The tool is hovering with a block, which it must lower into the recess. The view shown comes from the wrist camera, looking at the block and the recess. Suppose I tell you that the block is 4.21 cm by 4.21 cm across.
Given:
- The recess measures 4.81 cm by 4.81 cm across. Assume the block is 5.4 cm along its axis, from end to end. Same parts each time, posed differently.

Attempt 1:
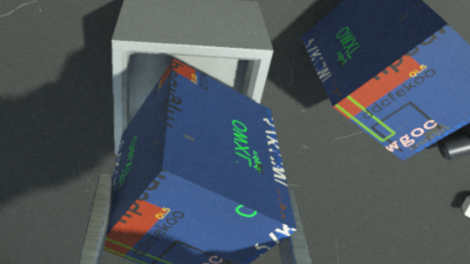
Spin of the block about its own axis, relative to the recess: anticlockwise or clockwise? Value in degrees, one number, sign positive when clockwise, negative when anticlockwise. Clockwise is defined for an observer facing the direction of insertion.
+26

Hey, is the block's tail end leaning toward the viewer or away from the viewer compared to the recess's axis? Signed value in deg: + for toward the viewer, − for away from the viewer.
0

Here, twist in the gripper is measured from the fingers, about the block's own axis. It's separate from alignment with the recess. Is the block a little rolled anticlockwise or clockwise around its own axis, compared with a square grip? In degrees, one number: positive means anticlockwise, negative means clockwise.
-26

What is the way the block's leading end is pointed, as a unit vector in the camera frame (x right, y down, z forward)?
[0.11, -0.62, 0.77]

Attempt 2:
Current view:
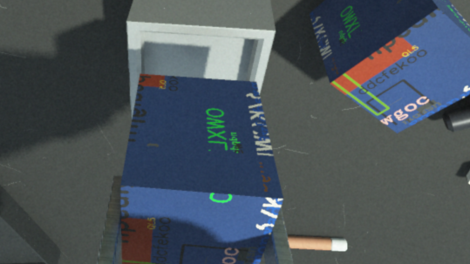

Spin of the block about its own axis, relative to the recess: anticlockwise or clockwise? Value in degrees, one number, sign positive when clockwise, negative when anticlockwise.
+1

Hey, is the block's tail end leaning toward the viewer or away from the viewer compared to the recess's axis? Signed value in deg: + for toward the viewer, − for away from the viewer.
+5

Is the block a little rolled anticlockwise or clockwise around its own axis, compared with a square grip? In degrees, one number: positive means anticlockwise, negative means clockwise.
0

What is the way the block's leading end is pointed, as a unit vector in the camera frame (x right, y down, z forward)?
[0.09, -0.63, 0.78]
